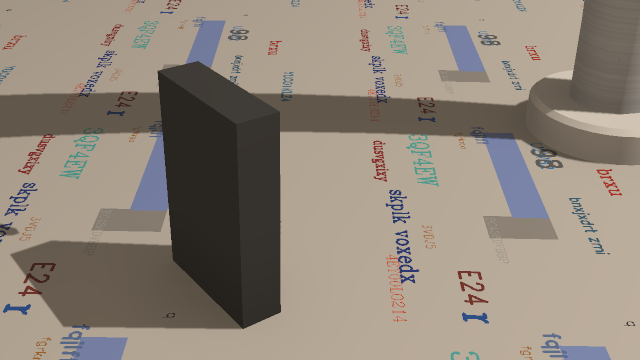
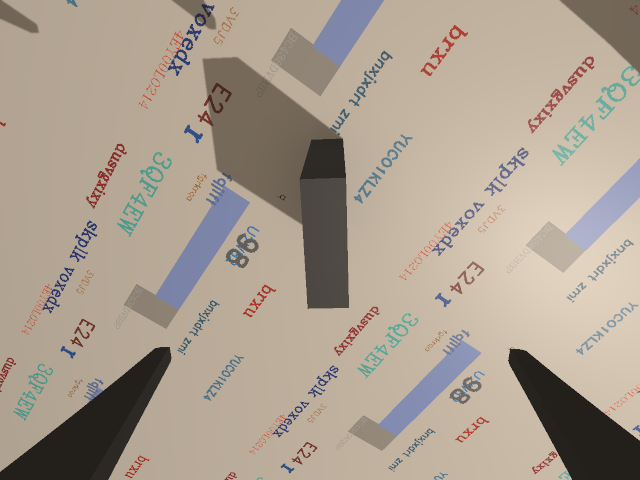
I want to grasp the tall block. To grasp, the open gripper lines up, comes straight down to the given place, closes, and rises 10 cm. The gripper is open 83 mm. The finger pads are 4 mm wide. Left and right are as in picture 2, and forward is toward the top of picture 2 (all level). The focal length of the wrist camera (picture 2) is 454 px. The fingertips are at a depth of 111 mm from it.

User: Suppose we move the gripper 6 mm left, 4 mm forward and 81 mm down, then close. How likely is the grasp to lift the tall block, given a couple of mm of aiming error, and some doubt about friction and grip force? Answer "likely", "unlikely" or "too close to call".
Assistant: likely
